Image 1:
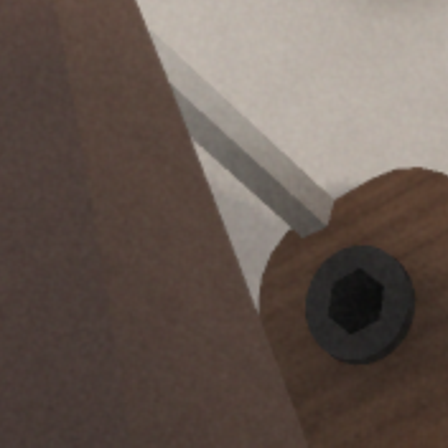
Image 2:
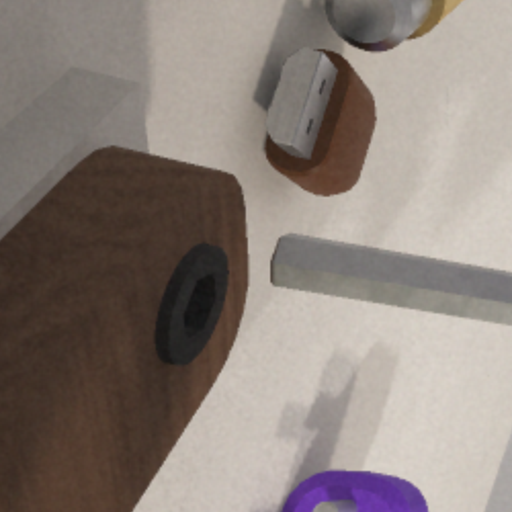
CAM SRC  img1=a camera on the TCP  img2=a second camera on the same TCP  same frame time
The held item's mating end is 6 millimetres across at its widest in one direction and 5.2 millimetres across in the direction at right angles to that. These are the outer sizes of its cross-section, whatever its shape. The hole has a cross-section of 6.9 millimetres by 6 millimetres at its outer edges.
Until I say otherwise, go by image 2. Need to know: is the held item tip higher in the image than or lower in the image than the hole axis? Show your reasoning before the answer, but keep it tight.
Tip at (278, 258), hole at (200, 305)
Gap along the axis ≈ 3.7 mm
Pushed straight in, it lands at (241, 250)
Its miss has a component of 63.2 px up in the image
Scale that way ≈ 10.33 px/mm
Offset = 63.2 / 10.33 = 6.1 mm
Answer: Higher
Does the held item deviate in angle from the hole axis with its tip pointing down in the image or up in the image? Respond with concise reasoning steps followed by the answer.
Tip at (278, 258)
20 mm back along its center line: (478, 292)
If it were straight, that would be at (474, 302)
The difference has a component of 10.3 px up in the image
At about 9.57 px/mm, that's 10.3 / 9.57 = 1.1 mm
Its back end leans asin(1.1 / 20) = 3° that way, so its tip points down in the image
Answer: Down
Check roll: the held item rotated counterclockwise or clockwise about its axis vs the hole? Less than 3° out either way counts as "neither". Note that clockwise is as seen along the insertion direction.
Clockwise
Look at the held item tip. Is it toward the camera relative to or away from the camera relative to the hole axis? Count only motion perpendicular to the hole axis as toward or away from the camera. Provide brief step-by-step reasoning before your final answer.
Image 2: tip at (278, 258), hole at (200, 305)
Image 1: tip at (312, 213), hole at (355, 300)
Let g be the gap along the axis, d the offset away from image 2's camera, and s the offset downward in image 2
s ≈ -6.1 mm
In image 2 it looks 5.4 mm out along the axis: 0.94 g + 0.34 d + 0.01 s = 5.4
In image 1 it looks -4.3 mm across the axis (down is positive): -0.97 d - 0.24 s = -4.3
Solving: g = 3.7 mm, d = 5.9 mm
Answer: Away
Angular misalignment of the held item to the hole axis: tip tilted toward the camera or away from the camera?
Toward
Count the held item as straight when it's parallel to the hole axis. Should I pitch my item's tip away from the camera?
Yes.
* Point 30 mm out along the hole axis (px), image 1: (179, 158)
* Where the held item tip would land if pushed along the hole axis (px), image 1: (331, 229)
